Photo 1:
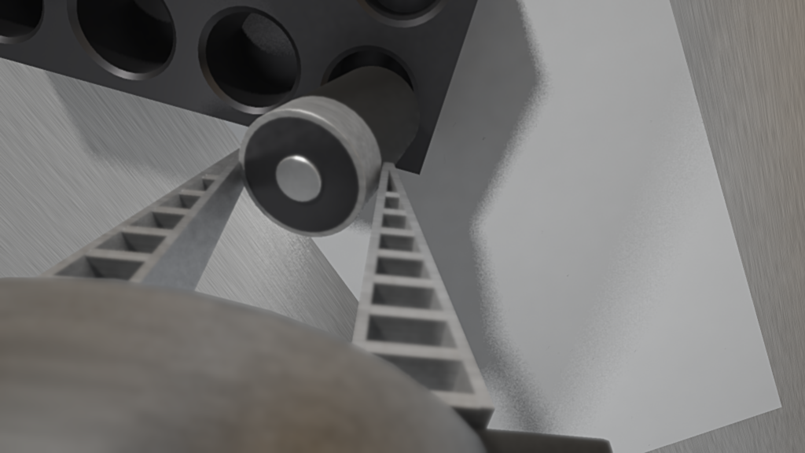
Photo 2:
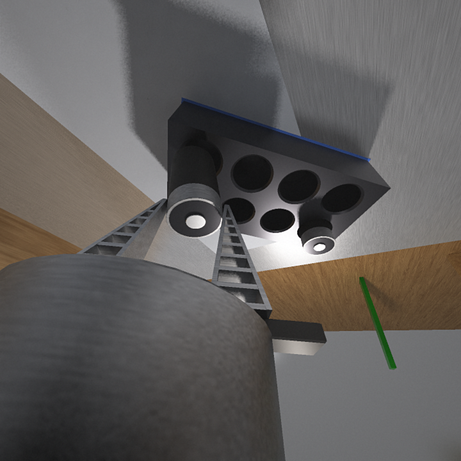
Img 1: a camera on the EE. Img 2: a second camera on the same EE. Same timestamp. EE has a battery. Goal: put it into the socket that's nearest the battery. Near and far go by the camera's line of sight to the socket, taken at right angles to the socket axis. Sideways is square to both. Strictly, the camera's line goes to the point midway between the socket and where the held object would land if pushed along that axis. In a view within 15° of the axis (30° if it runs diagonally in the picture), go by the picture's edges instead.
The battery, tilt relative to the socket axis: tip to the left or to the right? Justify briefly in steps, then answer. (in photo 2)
Tip at [193, 166]
50 mm back along its center line: [195, 208]
If it were straight, that would be at [177, 207]
The difference has a component of 16.7 px to the right
At about 1.68 px/mm, that's 16.7 / 1.68 = 9.9 mm
Its tail end leans asin(9.9 / 50) = 11° that way, so its tip points to the left
Answer: left
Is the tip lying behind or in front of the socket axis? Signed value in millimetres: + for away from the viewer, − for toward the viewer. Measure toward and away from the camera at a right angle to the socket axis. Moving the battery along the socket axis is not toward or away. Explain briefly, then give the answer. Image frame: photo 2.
Photo 2: tip at [193, 166], socket at [200, 161]
Photo 1: tip at [375, 114], socket at [369, 98]
Let g be the gap along the axis, d the offset away from photo 2's camera, and s the offset to the right in photo 2
s ≈ -3.9 mm
In photo 2 it looks 6.0 mm out along the axis: 0.5 g + 0.87 d + 0.02 s = 6.0
In photo 1 it looks 4.2 mm out along the axis: 0.26 g - 0.96 d - 0.06 s = 4.2
Solving: g = 13.1 mm, d = -0.6 mm
Answer: -0.6
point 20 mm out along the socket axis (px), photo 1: [363, 113]
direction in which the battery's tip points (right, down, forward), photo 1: [0.24, -0.47, 0.85]
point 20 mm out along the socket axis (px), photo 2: [196, 173]
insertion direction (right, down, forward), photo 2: [0.06, -0.74, 0.67]
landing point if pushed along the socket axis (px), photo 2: [196, 158]
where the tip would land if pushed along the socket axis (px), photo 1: [377, 104]
